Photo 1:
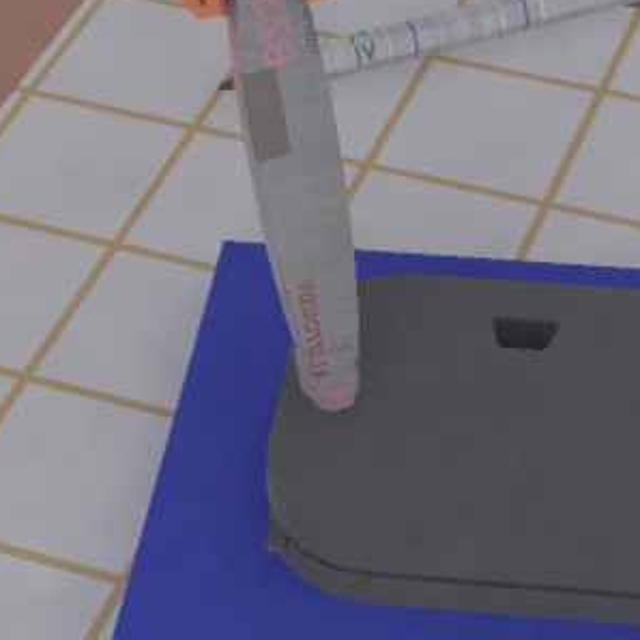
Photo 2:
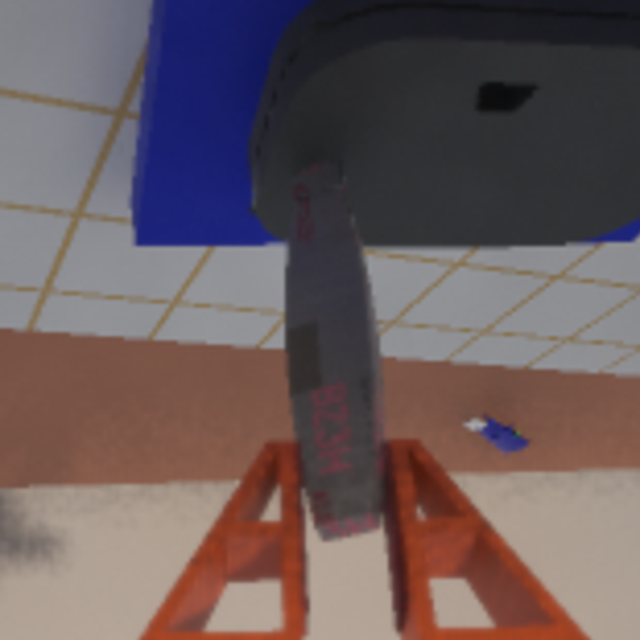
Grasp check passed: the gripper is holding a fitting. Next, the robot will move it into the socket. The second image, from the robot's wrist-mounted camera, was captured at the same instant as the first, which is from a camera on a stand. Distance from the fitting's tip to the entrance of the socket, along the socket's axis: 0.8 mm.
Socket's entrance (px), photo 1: (524, 333)
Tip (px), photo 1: (338, 405)
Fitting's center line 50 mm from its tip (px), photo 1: (285, 109)
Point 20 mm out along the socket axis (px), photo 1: (524, 242)
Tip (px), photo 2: (319, 171)
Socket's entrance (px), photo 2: (503, 98)
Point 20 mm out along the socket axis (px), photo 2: (527, 197)
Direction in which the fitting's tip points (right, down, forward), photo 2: [-0.01, -0.79, 0.61]
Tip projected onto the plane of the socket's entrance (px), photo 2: (318, 168)
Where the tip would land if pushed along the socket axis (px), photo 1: (338, 408)
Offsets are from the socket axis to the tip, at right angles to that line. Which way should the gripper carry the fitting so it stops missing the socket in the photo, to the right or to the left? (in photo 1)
It should carry it to the right.
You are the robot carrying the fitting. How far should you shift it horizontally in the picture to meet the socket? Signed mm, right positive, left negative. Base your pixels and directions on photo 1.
+30.4 mm
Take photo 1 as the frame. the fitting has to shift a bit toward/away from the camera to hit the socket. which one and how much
away, 15.9 mm
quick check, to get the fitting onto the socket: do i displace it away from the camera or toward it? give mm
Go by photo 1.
away from the camera, 15.9 mm
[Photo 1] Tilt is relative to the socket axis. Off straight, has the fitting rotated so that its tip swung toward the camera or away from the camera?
Toward the camera
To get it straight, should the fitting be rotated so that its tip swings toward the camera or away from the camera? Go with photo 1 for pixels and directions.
Away from the camera
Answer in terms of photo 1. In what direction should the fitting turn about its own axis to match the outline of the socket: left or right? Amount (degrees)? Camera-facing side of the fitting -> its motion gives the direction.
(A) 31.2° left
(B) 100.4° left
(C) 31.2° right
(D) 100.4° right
A
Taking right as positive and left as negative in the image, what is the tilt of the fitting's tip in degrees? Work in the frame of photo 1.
7.6°
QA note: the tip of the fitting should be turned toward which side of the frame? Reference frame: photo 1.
Left
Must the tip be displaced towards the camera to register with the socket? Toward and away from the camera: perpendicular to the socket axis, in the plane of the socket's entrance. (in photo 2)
Yes
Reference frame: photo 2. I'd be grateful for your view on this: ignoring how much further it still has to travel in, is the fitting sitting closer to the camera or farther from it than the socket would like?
farther
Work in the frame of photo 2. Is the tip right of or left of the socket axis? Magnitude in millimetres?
Left, 33.9 mm
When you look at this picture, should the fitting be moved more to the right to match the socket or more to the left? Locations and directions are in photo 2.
right
